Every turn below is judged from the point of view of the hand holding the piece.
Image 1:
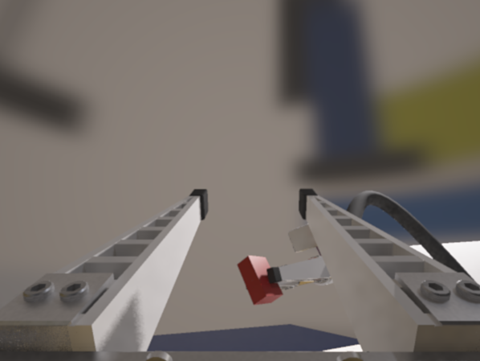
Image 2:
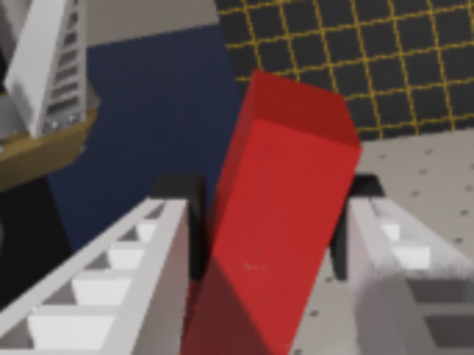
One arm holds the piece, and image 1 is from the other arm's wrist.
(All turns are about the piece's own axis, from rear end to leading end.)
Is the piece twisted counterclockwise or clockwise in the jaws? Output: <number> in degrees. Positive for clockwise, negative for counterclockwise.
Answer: +18
